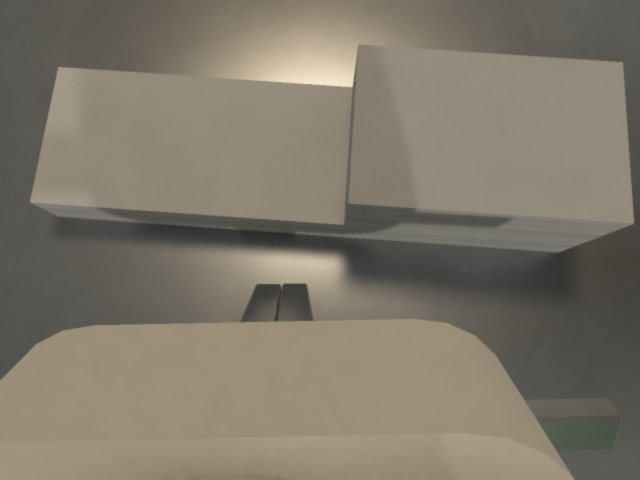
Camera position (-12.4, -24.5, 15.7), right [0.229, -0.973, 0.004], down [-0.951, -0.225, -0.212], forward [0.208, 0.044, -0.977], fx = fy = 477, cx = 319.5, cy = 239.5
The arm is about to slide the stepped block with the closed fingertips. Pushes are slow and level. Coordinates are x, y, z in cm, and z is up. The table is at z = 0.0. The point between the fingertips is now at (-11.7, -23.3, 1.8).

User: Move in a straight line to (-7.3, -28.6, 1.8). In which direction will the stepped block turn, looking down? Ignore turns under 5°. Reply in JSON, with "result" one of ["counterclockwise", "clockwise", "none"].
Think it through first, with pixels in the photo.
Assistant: The push goes from (282, 311) to (488, 208).
In the photo, it goes mostly right.
The center of mass is at (367, 156).
The push's line passes below the center of mass.
Pushing right, below the center of mass, turns it counterclockwise.
Answer: {"result": "counterclockwise"}

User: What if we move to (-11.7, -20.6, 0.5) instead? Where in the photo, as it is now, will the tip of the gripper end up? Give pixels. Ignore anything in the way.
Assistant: (201, 294)

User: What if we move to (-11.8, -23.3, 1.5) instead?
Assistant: (282, 315)
